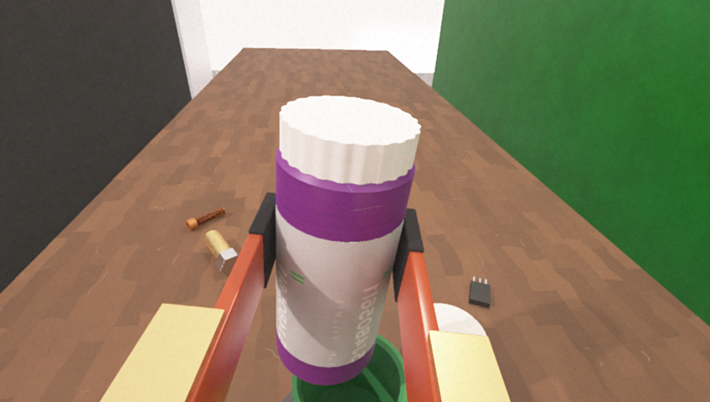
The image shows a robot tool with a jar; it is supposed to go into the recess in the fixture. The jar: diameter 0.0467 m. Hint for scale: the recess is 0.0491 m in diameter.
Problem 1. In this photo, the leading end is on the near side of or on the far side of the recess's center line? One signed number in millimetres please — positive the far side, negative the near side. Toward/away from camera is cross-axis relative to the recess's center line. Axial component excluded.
7.6
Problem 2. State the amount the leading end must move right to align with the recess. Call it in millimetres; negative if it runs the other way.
12.6
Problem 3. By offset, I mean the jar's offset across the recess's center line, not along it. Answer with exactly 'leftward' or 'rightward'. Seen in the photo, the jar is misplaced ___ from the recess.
leftward
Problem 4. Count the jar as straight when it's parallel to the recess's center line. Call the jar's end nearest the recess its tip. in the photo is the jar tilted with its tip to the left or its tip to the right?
left
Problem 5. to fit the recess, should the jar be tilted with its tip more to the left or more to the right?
right
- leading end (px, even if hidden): [325, 340]
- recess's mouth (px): [351, 376]
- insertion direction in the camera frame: [-0.03, 0.85, 0.53]
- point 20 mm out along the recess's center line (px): [352, 350]
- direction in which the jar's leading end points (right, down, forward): [-0.12, 0.84, 0.53]
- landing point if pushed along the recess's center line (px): [326, 362]
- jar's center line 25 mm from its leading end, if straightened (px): [325, 304]
